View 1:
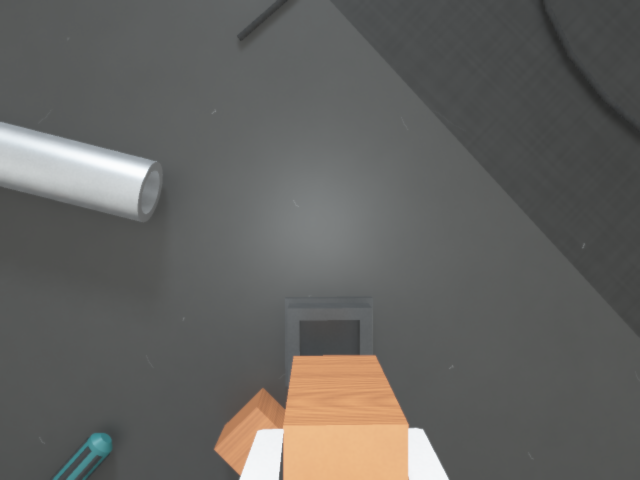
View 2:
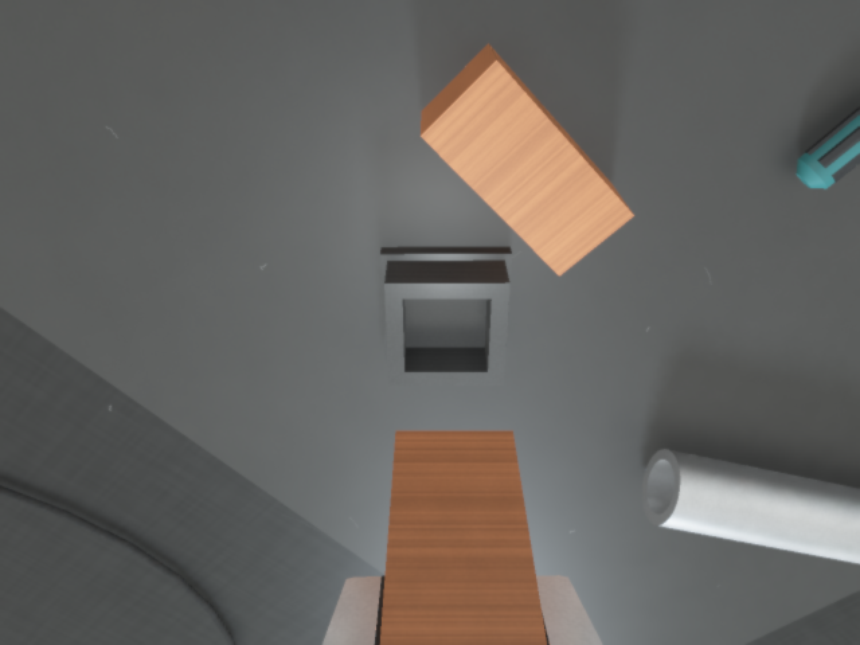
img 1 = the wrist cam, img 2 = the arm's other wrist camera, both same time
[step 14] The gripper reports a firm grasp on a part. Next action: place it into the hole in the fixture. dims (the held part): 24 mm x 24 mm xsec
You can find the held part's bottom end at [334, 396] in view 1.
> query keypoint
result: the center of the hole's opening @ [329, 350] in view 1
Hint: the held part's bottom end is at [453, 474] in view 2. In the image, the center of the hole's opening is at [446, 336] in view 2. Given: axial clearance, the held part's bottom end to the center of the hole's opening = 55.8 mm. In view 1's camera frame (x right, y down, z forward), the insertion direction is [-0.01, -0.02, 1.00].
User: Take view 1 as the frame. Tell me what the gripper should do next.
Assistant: It's lined up and straight, so push it straight in.
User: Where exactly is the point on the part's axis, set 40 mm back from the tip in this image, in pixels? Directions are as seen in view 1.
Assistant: [342, 458]
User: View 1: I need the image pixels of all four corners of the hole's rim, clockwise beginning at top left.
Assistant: [299, 320], [360, 320], [360, 380], [299, 380]
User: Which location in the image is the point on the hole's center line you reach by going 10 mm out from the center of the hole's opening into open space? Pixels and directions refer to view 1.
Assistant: [330, 356]
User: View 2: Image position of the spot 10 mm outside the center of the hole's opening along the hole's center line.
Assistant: [447, 356]
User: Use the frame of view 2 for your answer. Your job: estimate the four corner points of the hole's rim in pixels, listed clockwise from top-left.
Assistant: [402, 299], [491, 298], [487, 372], [404, 372]
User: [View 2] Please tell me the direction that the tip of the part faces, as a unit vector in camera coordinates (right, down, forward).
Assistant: [0.00, -0.51, 0.86]
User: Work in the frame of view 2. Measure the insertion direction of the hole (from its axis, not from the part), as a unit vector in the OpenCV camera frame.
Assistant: [0.00, -0.51, 0.86]
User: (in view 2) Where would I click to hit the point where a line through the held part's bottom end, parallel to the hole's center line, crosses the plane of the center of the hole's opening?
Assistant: [447, 336]
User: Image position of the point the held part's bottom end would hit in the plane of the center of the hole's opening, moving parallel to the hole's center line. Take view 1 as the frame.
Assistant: [329, 350]
